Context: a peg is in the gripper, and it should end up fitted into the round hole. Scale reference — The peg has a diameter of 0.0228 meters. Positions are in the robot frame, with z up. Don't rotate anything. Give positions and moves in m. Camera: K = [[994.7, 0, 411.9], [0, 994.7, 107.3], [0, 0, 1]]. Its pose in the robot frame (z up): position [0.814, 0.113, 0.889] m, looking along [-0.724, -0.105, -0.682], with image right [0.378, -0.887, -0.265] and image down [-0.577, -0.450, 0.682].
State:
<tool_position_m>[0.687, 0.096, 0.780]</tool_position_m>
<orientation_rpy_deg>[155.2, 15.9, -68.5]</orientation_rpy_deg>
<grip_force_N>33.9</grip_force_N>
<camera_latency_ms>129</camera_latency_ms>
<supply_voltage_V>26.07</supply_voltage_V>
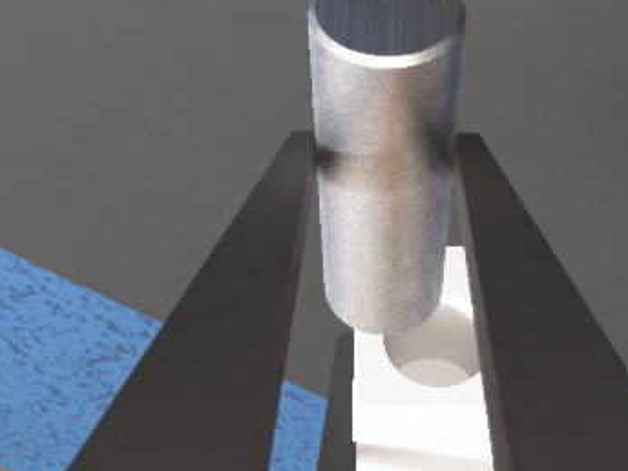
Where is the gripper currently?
[0.687, 0.096, 0.780]
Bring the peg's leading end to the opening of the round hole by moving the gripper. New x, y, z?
[0.665, 0.077, 0.771]
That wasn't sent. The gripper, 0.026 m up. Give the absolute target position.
[0.687, 0.096, 0.806]
